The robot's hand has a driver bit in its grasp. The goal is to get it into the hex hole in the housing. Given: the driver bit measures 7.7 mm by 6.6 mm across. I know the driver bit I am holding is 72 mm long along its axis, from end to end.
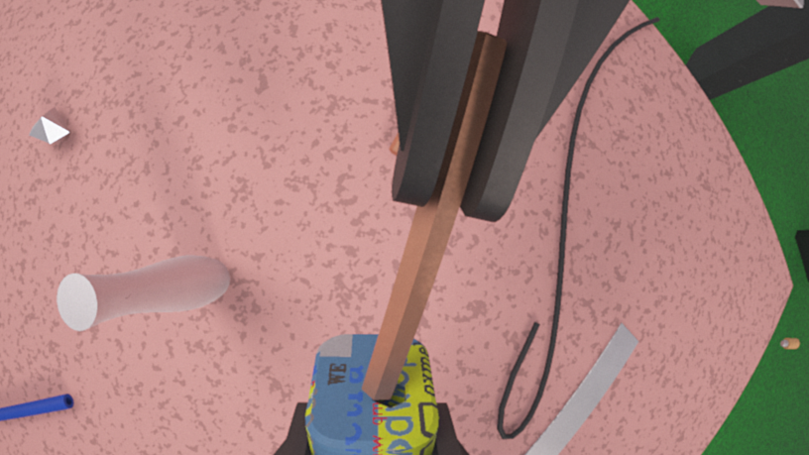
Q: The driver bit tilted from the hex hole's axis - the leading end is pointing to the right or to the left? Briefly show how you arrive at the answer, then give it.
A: Leading end at (377, 389)
50 mm back along its center line: (450, 167)
If it were straight, that would be at (380, 161)
The difference has a component of 71.7 px to the right
At about 6.38 px/mm, that's 71.7 / 6.38 = 11.2 mm
Its rear end leans asin(11.2 / 50) = 13° that way, so its leading end points to the left
Answer: Left
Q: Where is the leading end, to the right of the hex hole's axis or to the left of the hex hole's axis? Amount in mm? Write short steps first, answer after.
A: Leading end at (377, 389), hex hole at (390, 392)
Gap along the axis ≈ 0.9 mm
Pushed straight in, it lands at (377, 392)
Its miss has a component of 12.8 px to the left
Scale that way ≈ 4.51 px/mm
Offset = 12.8 / 4.51 = 2.8 mm
Answer: Left, 2.8 mm
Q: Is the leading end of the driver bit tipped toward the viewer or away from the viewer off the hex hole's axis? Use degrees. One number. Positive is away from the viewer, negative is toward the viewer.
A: -3
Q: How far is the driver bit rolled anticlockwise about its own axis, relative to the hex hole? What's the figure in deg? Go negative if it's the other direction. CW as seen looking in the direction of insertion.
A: -15
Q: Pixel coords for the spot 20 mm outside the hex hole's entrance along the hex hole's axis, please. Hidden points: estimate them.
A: (393, 323)
